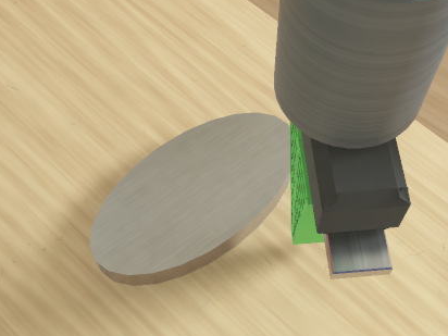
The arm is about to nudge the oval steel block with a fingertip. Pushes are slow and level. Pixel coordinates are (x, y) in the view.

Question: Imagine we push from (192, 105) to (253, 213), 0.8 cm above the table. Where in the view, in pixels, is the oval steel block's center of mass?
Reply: (197, 195)

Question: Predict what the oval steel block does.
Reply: It slides, and turns clockwise by about 45° (seen from above).
